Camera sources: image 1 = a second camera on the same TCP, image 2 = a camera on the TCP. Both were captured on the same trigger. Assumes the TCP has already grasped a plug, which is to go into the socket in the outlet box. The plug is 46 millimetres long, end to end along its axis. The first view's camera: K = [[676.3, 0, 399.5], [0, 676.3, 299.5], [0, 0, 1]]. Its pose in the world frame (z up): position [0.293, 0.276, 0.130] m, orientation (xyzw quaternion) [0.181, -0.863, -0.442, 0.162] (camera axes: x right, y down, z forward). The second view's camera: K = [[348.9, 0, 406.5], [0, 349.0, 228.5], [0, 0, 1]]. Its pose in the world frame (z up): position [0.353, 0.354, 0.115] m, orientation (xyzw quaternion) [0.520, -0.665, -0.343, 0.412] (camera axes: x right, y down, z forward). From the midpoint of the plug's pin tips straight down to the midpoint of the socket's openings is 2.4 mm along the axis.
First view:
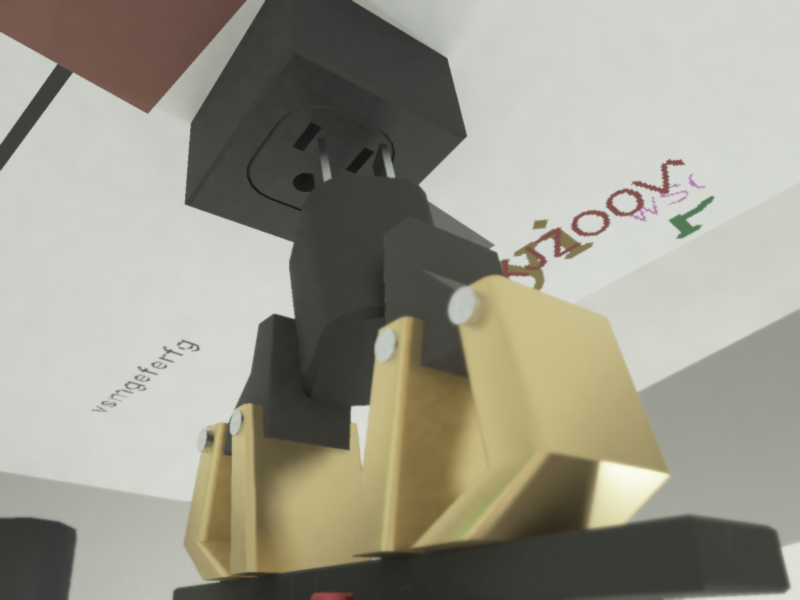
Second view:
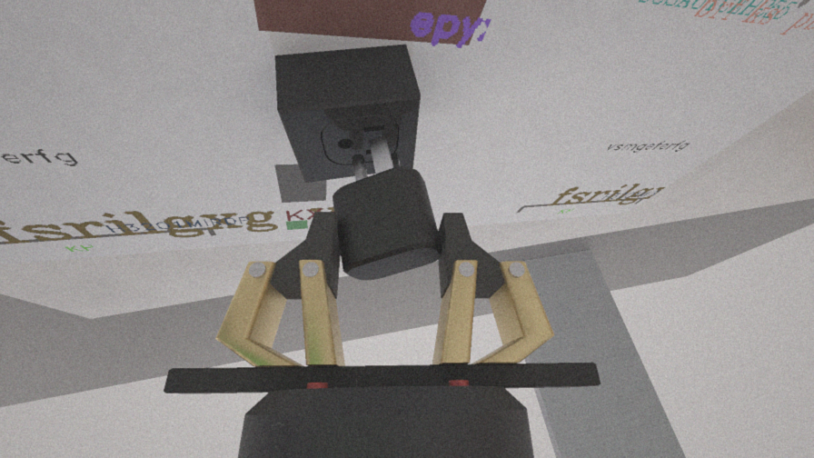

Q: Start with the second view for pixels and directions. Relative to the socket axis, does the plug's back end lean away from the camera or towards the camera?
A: away
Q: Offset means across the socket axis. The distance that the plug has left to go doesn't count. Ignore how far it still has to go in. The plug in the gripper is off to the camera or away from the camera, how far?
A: Away from the camera, 3.5 mm.
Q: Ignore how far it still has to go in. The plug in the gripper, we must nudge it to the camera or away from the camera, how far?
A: To the camera, 3.5 mm.
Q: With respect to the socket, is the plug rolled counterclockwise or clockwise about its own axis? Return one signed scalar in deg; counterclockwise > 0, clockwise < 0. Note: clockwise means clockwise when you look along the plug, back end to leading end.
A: 21
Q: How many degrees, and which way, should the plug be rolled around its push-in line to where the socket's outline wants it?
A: 21° clockwise.
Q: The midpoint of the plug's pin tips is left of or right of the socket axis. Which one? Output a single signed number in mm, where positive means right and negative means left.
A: 3.1
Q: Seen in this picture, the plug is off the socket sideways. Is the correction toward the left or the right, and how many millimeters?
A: Toward the left, 3.1 mm
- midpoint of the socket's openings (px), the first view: (320, 165)
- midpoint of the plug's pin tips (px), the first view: (343, 169)
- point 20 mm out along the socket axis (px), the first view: (326, 239)
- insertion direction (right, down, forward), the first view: [-0.12, -0.82, 0.56]
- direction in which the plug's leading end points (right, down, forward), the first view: [-0.18, -0.83, 0.54]
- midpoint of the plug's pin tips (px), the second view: (371, 151)
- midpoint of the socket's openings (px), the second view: (361, 141)
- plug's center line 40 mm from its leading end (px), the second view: (391, 248)
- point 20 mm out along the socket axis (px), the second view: (368, 186)
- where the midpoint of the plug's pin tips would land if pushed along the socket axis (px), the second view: (370, 146)
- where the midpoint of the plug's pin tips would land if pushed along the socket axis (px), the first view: (342, 161)
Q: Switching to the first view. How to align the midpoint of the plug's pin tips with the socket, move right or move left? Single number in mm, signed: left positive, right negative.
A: 4.6
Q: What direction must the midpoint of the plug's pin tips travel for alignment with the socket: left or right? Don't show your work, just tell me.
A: left
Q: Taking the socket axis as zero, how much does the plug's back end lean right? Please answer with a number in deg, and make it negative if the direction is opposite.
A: 3
